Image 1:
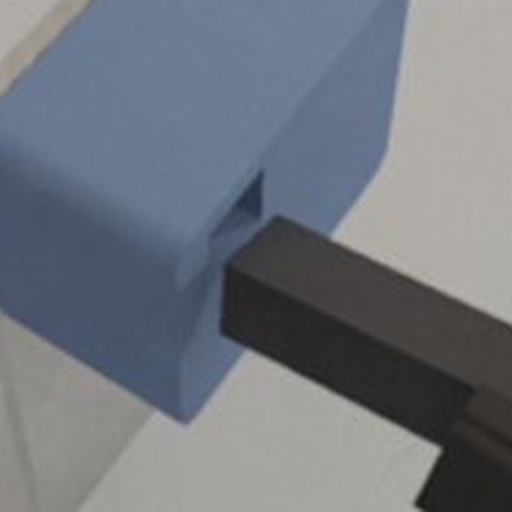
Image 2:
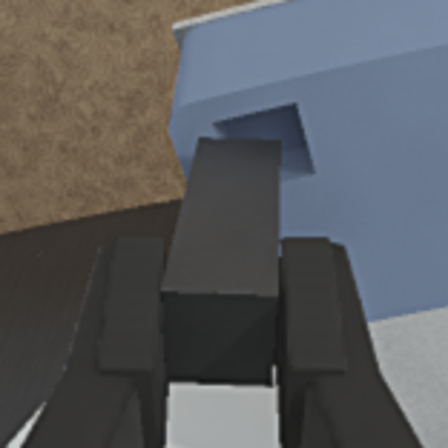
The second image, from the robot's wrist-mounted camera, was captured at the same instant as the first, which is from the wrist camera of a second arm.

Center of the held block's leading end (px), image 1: (247, 273)
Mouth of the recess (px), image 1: (235, 228)
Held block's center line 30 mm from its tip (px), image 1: (411, 354)
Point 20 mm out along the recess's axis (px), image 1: (341, 287)
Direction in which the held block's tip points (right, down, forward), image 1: [-0.83, -0.36, 0.42]
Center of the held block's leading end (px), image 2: (239, 175)
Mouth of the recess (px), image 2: (265, 148)
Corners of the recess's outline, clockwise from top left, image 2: (212, 122), (296, 102), (316, 174), (236, 192)
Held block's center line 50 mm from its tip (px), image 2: (221, 320)
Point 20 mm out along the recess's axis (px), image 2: (266, 204)
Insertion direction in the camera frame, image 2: [0.02, -0.66, 0.75]
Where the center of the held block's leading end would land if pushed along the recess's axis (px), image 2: (239, 160)
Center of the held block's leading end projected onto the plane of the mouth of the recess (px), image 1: (217, 255)

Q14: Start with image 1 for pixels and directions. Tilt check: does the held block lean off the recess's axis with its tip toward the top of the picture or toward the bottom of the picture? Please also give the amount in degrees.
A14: Down, 3 degrees

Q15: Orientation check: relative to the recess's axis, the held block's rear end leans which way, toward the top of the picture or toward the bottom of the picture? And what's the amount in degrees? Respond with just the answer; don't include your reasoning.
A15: Up, 3 degrees

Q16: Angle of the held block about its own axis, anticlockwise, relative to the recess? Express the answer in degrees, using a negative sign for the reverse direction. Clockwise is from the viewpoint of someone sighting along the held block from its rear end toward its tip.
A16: -16

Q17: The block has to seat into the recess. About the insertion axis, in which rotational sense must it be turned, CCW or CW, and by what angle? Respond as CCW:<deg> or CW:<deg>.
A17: CCW:16

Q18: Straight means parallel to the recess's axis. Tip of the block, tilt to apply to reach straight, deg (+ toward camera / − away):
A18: 7°

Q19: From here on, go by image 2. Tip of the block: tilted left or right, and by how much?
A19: Right by 2°

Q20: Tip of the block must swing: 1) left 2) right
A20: 1

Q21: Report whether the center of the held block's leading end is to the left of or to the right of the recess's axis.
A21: Left
